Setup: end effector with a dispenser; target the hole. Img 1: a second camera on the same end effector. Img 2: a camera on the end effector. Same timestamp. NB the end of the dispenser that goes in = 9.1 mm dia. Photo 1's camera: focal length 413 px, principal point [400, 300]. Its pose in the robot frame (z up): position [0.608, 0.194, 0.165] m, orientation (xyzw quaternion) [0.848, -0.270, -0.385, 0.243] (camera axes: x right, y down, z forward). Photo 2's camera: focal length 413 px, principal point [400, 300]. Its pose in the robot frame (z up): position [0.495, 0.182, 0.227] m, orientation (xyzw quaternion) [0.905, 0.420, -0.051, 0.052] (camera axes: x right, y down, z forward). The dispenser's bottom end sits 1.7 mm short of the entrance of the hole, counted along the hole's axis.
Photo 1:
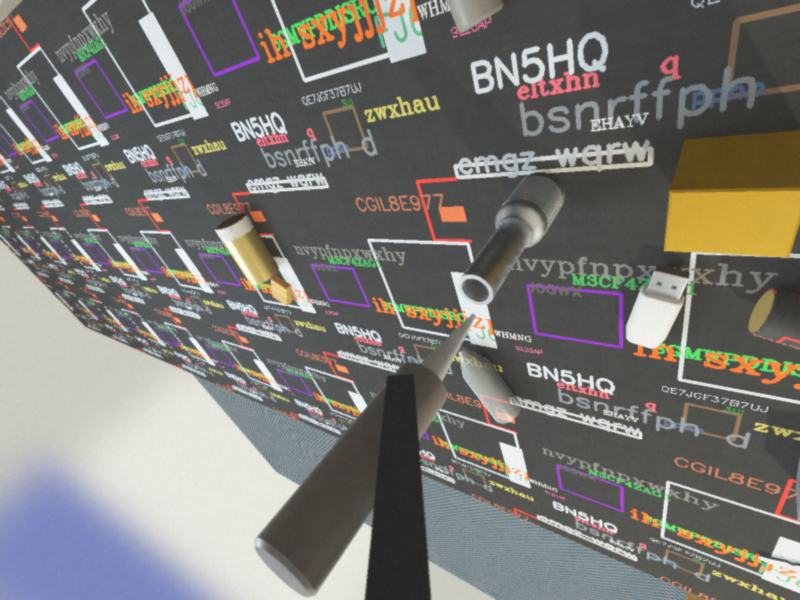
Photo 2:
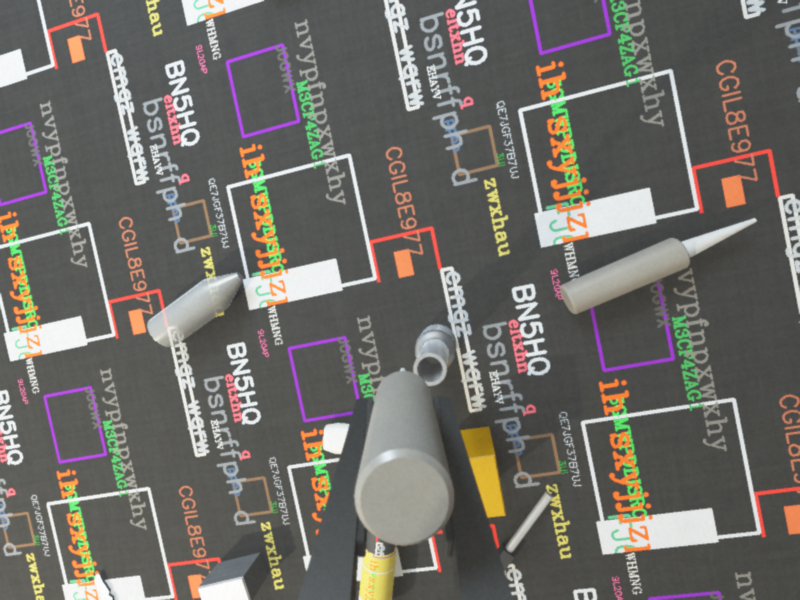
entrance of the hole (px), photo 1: [475, 290]
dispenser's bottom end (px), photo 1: [473, 315]
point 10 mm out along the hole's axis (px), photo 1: [462, 309]
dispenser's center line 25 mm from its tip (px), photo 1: [440, 359]
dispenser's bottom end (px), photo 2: [403, 370]
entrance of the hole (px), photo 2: [429, 369]
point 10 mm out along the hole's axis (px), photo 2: [428, 375]
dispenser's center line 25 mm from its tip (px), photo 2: [403, 387]
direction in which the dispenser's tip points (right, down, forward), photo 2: [0.01, -0.06, 1.00]
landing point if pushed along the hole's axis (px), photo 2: [403, 369]
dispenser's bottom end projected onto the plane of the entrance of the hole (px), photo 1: [475, 312]
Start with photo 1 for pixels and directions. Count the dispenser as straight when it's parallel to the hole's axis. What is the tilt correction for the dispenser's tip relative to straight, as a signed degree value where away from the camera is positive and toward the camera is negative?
-7°
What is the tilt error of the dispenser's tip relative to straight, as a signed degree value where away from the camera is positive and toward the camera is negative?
+7°
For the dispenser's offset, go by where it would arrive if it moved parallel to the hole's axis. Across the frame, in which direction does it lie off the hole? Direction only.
right
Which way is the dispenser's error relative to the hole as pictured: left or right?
Right
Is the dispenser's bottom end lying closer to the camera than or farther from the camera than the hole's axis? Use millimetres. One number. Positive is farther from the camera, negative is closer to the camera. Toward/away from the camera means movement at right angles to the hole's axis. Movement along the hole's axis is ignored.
+9.2
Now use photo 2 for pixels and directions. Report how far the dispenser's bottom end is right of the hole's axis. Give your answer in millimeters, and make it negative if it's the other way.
-10.2
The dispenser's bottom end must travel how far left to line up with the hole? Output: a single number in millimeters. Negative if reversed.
-10.2
